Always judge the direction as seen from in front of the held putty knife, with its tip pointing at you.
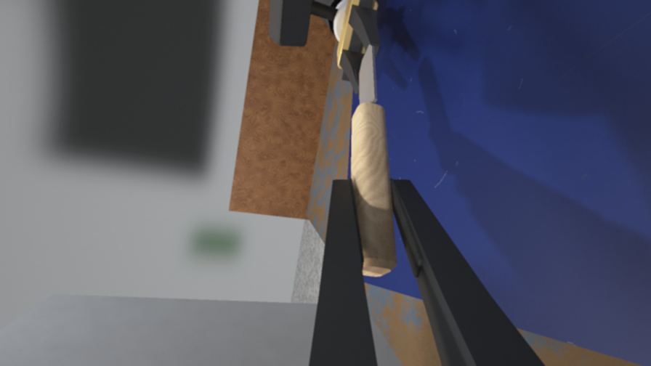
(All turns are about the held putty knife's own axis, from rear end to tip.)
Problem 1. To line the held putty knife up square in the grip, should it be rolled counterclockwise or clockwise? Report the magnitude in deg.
16.4° clockwise
